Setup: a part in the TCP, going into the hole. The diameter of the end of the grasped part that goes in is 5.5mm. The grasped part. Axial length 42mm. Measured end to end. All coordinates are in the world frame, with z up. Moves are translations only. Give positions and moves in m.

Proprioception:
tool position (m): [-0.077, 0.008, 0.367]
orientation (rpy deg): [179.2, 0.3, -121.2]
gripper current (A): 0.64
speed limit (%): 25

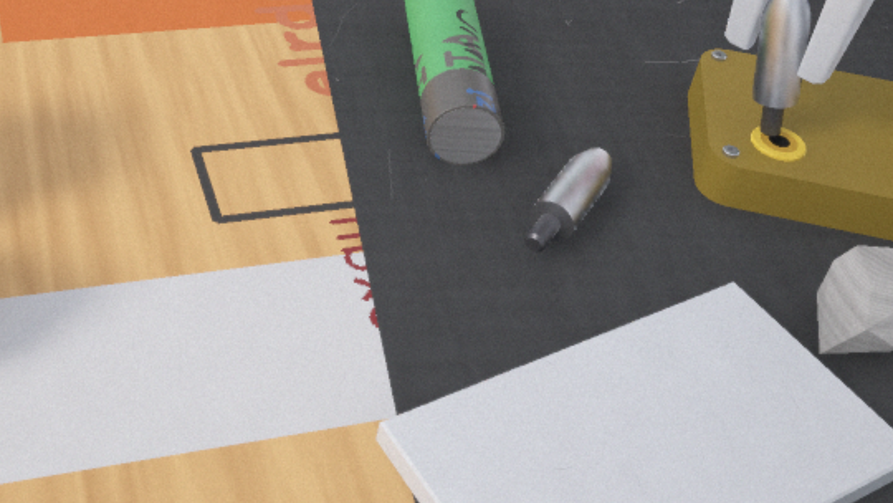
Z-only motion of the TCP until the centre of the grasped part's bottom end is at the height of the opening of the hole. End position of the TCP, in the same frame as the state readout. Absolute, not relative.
[-0.077, 0.008, 0.366]
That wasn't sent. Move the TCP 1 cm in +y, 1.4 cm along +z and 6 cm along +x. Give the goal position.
[-0.017, 0.018, 0.381]
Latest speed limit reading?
25%
